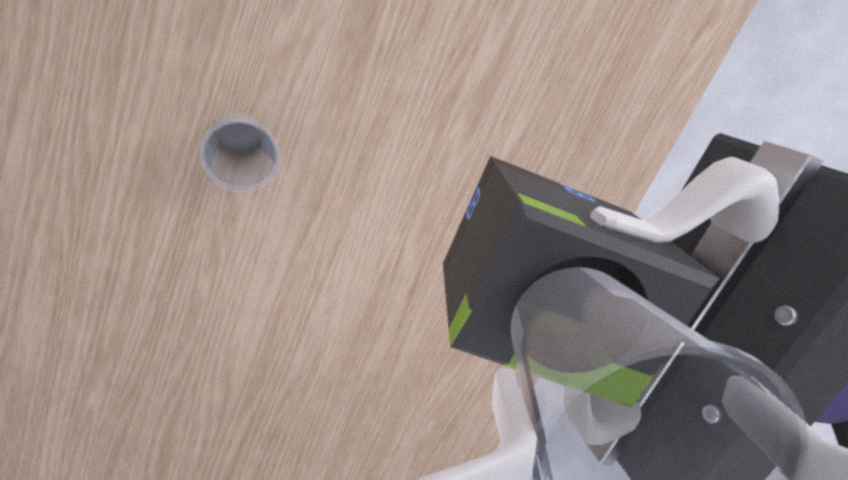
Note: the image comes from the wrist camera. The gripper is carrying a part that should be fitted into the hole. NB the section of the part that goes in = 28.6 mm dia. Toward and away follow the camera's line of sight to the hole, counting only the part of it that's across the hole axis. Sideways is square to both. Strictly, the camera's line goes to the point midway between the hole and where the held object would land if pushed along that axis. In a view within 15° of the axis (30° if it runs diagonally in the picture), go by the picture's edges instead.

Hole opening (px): (581, 317)
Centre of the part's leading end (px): (571, 324)
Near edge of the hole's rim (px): (552, 266)
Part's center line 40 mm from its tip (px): (652, 446)
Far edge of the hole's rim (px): (608, 365)
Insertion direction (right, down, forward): [0.00, -0.36, 0.93]
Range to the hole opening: 12.4 cm
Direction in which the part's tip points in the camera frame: [-0.02, -0.31, 0.95]
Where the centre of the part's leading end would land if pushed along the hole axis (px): (567, 316)
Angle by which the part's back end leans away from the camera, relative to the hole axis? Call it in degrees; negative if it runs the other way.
-2.1
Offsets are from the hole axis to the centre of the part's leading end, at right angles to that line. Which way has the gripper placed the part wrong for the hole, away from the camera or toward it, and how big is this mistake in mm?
Toward the camera, 2.1 mm.
